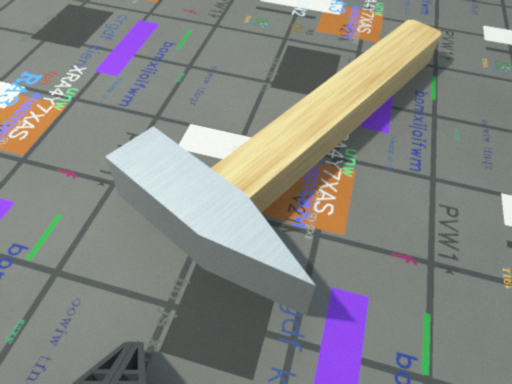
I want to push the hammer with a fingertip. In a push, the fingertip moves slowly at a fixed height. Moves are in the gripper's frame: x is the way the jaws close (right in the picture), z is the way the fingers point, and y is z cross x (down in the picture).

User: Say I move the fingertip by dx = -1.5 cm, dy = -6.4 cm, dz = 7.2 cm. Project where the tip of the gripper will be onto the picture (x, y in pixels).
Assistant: (137, 153)

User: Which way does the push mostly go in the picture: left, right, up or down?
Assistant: up

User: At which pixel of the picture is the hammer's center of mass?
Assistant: (215, 196)

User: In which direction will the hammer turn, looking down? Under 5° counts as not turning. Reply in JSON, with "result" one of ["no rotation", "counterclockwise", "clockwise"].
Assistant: {"result": "clockwise"}

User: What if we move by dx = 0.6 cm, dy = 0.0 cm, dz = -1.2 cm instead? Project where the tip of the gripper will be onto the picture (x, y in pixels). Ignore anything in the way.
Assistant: (143, 371)
